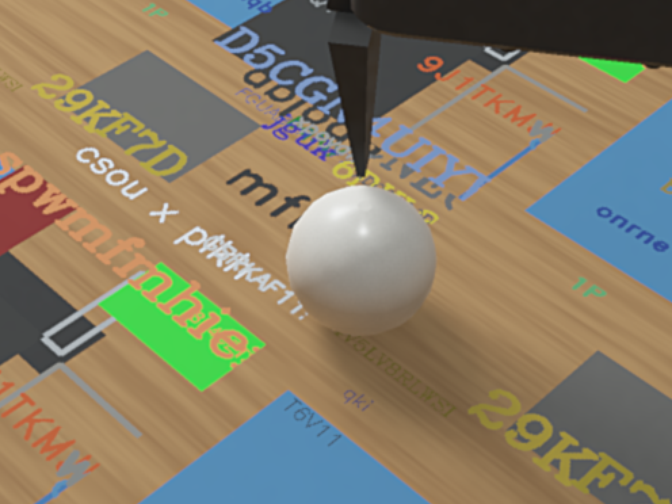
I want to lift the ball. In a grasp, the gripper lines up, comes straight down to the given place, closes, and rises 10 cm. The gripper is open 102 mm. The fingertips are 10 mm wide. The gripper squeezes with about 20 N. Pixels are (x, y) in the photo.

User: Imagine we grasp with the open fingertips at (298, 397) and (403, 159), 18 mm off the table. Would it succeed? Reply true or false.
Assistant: true
